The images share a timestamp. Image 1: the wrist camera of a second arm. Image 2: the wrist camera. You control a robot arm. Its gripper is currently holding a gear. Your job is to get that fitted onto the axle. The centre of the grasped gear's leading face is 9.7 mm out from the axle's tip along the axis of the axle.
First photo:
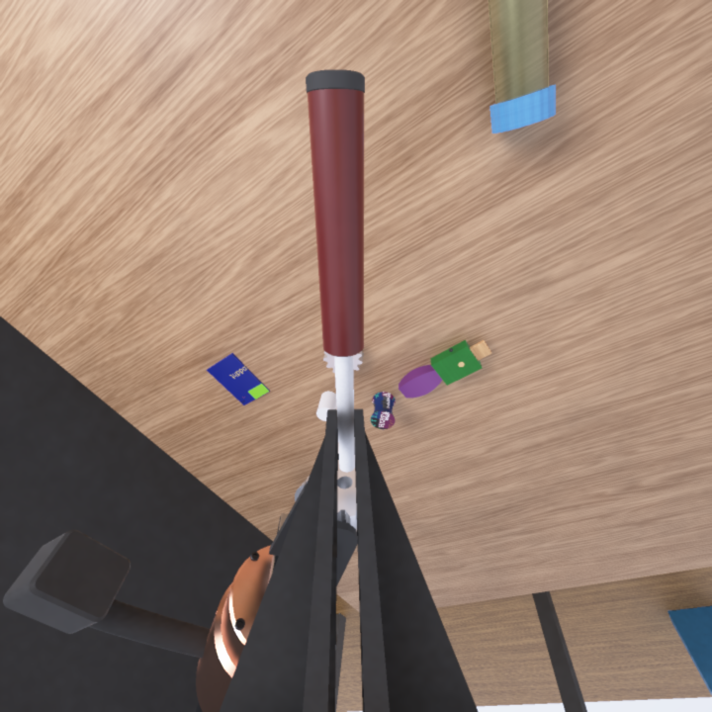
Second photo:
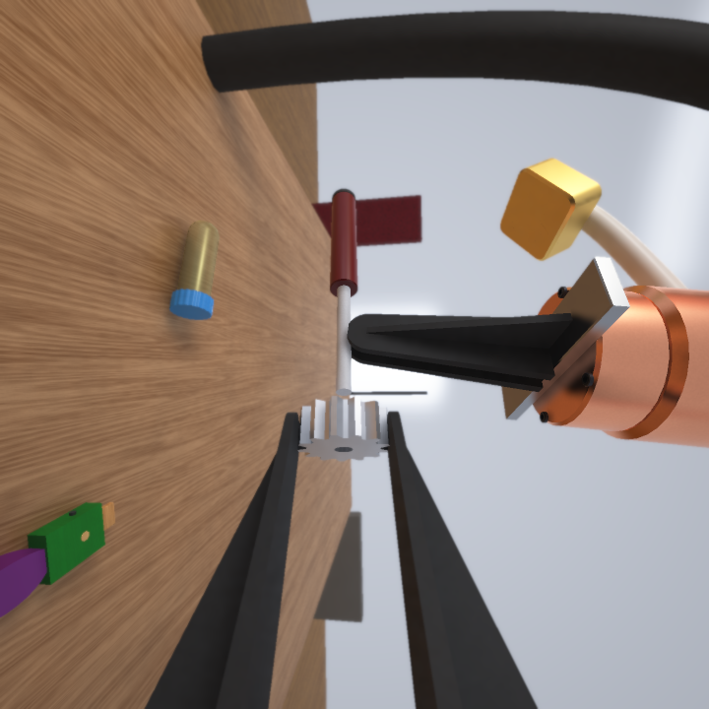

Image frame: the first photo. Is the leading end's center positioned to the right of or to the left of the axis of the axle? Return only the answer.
Left

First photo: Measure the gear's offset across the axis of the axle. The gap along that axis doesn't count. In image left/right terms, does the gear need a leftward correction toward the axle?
No

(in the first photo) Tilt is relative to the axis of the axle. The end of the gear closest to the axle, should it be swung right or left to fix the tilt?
It should be swung right.

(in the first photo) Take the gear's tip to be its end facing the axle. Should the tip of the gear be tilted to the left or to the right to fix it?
The tip should be tilted to the right.
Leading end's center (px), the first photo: (344, 482)
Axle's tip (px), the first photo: (347, 466)
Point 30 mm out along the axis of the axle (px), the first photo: (348, 513)
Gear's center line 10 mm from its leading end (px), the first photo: (346, 498)
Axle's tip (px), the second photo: (343, 392)
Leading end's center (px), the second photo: (343, 413)
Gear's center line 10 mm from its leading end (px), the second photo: (343, 439)
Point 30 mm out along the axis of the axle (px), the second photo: (343, 468)
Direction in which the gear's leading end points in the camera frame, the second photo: [-0.02, -0.86, 0.51]
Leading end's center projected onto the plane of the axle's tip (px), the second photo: (343, 390)
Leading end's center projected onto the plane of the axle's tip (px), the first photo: (344, 466)
